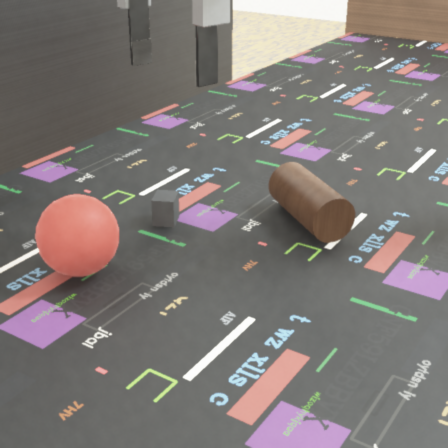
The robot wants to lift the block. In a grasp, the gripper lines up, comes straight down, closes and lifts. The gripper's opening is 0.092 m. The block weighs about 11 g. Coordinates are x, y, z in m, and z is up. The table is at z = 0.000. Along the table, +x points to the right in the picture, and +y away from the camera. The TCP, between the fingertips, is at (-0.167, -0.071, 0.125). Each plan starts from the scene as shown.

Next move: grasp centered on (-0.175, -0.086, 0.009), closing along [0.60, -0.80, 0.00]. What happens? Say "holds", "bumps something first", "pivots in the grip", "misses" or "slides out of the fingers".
slides out of the fingers

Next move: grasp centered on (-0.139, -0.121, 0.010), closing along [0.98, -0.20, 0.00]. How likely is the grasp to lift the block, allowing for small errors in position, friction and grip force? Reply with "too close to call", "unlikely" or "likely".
too close to call

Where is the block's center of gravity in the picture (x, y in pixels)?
(165, 208)

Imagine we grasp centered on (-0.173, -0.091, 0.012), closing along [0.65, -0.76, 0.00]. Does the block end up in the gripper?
No

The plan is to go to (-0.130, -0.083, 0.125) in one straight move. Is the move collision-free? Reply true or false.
true

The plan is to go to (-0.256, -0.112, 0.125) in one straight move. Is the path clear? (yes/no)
yes

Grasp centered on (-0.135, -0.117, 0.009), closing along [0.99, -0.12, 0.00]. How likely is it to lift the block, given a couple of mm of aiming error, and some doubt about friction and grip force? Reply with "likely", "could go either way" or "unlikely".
unlikely

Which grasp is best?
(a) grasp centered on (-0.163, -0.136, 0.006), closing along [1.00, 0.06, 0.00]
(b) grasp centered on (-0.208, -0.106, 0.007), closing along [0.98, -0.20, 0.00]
(b)
